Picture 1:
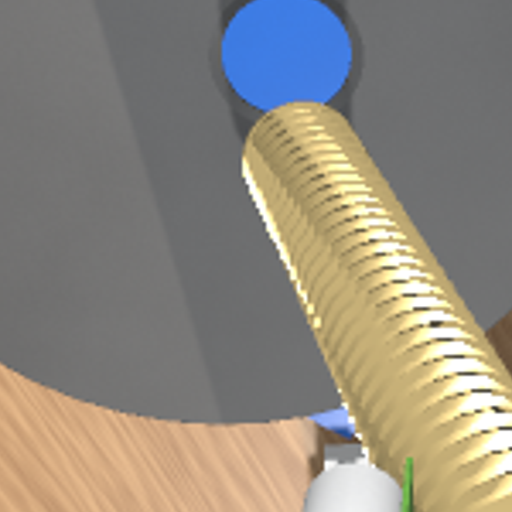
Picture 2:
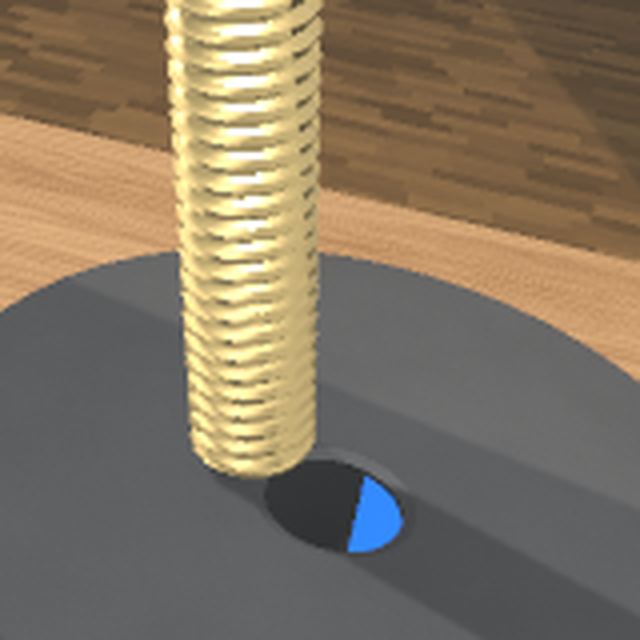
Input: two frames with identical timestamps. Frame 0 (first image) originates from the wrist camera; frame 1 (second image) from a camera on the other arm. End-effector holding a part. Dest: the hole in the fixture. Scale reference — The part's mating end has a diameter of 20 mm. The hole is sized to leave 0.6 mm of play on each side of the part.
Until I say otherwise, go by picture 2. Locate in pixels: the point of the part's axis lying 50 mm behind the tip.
(246, 166)
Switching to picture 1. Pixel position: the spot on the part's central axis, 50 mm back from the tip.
(380, 305)
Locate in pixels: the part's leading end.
(298, 152)
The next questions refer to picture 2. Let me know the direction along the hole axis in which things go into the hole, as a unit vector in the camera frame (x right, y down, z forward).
[-0.13, 0.88, 0.46]
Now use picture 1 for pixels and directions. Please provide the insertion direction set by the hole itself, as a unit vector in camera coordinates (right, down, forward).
[-0.14, -0.44, 0.89]
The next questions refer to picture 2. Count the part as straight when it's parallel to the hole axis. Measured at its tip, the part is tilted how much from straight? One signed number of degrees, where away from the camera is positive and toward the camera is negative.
+9°
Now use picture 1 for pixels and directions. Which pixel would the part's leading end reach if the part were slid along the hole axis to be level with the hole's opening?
(298, 143)
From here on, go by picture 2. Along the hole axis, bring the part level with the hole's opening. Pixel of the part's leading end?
(249, 455)
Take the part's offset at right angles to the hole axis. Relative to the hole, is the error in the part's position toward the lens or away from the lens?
Away from the lens
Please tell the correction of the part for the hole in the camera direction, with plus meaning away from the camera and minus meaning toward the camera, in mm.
-6.0 mm
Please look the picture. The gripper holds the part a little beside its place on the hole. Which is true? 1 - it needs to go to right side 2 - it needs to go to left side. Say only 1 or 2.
1
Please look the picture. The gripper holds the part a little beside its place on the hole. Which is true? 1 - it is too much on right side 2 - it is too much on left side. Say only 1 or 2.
2
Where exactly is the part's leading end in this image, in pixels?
(253, 435)
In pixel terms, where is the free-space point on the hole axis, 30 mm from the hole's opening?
(371, 334)
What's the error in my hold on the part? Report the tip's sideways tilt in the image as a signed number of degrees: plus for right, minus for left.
8°
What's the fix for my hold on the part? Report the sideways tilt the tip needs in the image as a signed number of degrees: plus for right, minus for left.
-8°
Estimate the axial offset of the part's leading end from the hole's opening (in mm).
3.9 mm
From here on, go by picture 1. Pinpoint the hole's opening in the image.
(286, 57)
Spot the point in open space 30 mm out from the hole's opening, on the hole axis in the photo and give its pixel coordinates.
(289, 123)
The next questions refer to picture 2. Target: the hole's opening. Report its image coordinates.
(334, 499)
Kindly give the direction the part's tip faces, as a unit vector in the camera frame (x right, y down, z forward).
[0.04, 0.82, 0.56]
